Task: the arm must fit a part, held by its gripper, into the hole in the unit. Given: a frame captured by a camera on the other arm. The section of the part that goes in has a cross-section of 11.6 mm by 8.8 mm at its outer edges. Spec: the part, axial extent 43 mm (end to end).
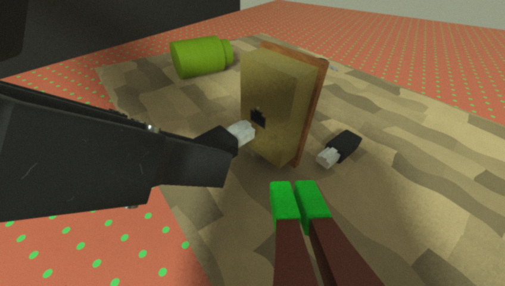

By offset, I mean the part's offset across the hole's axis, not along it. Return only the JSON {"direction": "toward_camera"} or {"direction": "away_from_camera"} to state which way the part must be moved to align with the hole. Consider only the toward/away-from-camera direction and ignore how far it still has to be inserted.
{"direction": "away_from_camera"}
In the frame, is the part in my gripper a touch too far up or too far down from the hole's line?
down
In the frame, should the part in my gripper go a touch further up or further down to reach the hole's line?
up
